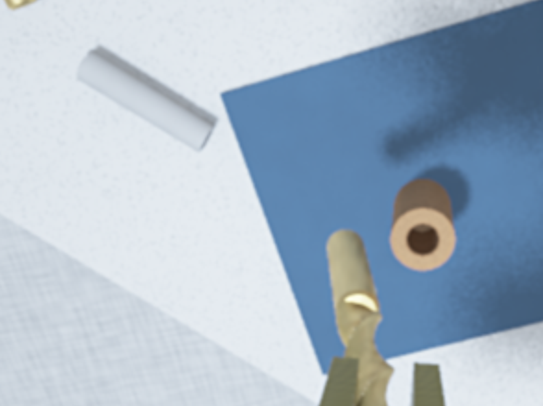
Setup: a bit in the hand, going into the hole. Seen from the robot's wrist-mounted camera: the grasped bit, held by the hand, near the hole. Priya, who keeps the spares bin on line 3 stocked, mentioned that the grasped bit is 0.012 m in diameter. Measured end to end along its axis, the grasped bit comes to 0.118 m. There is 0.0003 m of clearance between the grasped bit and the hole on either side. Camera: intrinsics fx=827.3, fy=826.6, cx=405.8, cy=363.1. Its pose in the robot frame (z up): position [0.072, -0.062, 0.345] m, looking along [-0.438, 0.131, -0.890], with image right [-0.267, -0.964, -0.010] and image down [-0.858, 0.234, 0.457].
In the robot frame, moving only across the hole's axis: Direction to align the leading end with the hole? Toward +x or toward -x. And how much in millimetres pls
-x, 19 mm
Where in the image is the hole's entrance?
(422, 240)
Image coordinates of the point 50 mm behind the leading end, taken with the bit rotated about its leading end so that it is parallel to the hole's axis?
(331, 307)
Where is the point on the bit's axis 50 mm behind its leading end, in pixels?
(357, 307)
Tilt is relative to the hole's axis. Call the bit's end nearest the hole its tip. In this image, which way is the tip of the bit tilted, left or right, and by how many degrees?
Left, 8 degrees
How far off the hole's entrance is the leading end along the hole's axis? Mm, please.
44 mm
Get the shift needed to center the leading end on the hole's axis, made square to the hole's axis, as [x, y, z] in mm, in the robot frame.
[-19.0, -21.1, 0.0]
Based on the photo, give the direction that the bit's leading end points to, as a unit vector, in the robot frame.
[0.04, 0.13, -0.99]
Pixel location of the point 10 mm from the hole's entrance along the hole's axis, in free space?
(423, 248)
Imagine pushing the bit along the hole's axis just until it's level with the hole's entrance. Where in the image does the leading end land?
(354, 207)
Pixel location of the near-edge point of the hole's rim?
(424, 224)
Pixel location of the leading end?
(345, 245)
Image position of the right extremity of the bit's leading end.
(360, 246)
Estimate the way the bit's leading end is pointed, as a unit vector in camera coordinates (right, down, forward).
[-0.13, -0.46, 0.88]
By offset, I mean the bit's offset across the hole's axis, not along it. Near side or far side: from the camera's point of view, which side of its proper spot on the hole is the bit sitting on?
Near side
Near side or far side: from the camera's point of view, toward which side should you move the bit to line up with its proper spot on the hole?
Far side
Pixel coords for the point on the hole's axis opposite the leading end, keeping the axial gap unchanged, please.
(423, 282)
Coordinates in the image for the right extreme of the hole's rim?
(439, 241)
